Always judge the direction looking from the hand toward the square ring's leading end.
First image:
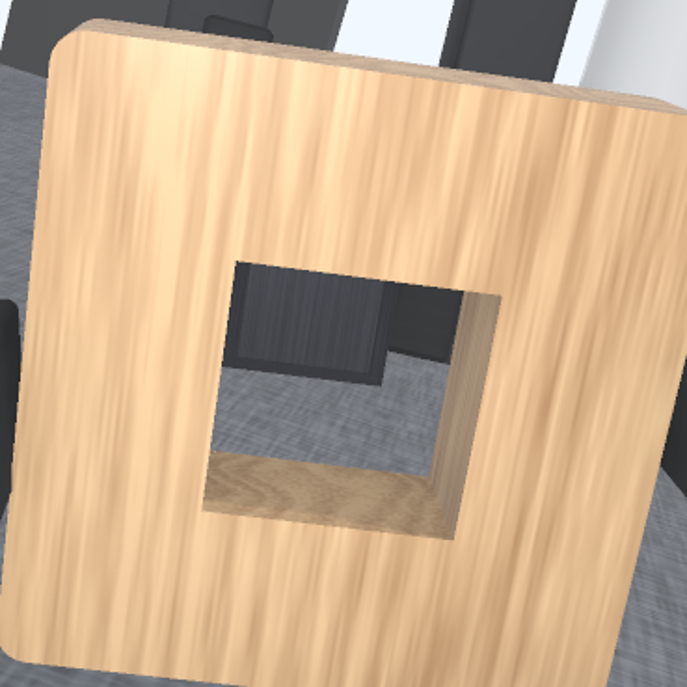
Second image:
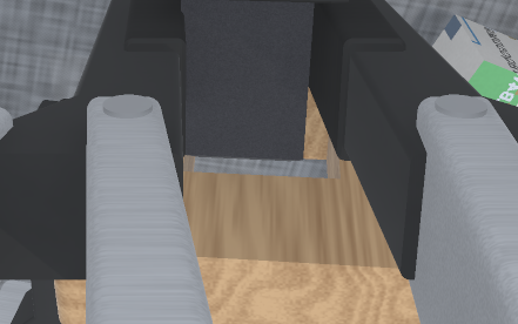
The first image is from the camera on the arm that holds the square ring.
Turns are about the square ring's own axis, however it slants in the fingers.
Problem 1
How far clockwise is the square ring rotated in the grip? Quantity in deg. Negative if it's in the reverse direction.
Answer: 8
